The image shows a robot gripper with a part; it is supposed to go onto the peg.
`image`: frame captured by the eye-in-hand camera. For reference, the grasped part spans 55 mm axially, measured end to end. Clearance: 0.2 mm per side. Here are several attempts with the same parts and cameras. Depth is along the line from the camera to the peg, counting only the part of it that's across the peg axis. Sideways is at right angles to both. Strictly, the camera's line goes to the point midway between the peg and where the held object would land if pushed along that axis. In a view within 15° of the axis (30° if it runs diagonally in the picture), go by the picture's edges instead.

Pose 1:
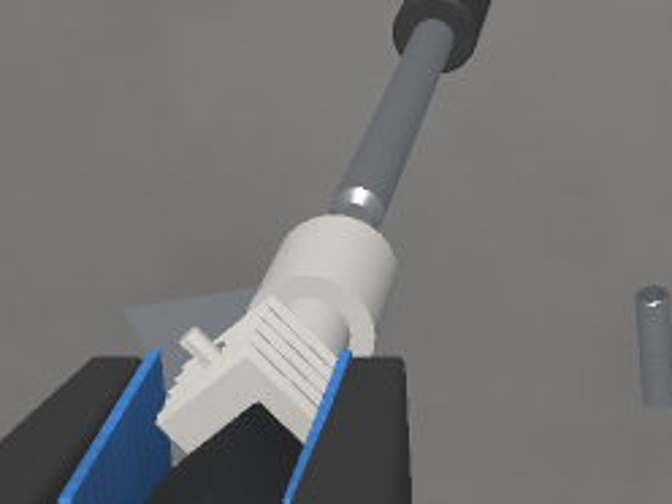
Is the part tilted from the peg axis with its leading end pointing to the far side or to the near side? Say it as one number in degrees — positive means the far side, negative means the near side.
0
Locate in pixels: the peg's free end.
[354, 217]

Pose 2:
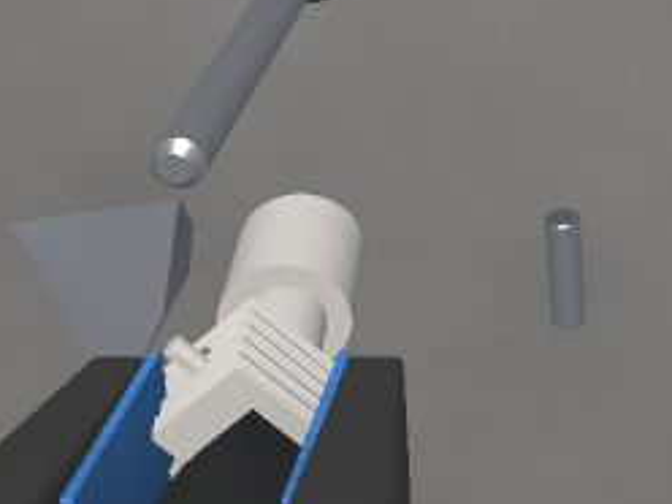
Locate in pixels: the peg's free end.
[173, 169]

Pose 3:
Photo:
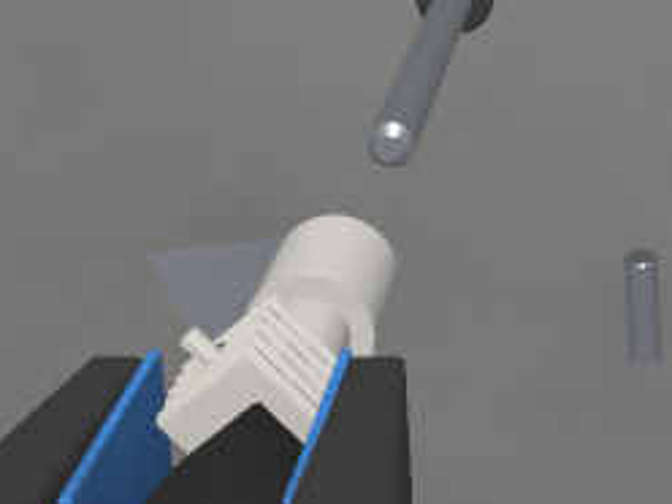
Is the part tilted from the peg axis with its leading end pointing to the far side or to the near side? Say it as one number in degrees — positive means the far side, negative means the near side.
0
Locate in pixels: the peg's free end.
[388, 149]

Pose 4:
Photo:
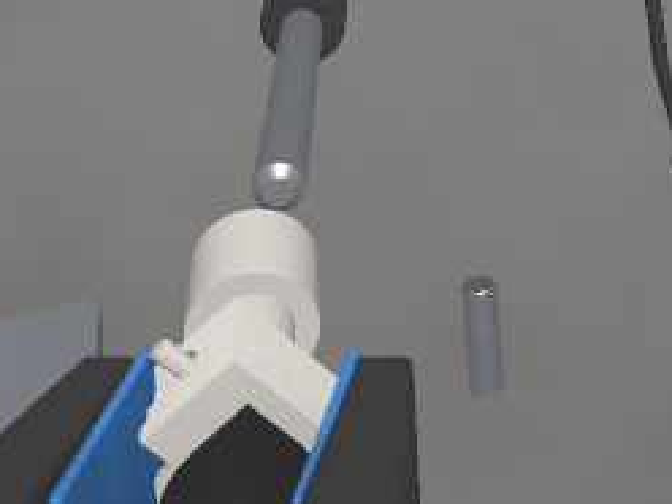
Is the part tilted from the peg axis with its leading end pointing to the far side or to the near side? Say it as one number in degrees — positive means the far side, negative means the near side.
-2
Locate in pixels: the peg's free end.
[278, 192]

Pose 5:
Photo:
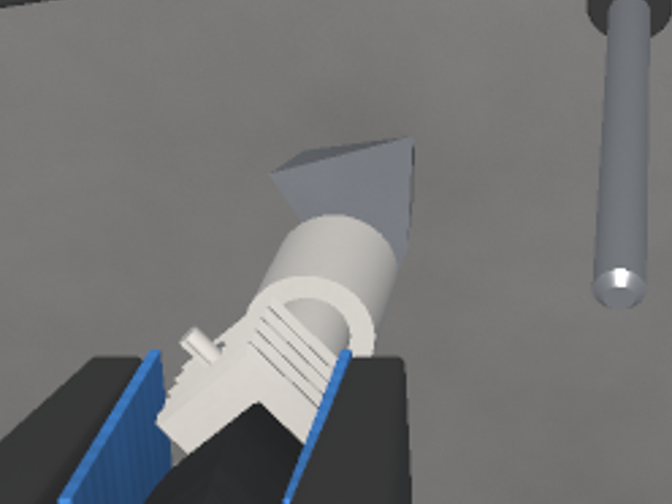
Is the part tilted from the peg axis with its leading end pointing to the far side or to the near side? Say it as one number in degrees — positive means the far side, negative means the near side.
14
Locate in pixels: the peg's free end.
[619, 298]

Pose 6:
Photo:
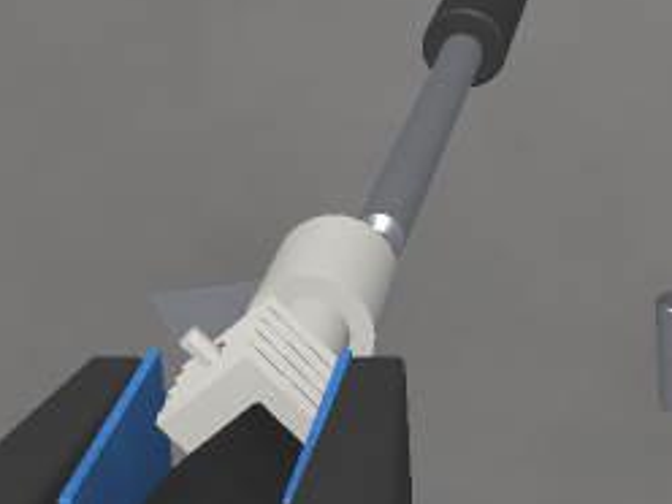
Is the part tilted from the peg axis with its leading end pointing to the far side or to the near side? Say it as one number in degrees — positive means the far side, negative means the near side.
2
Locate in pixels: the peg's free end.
[375, 244]
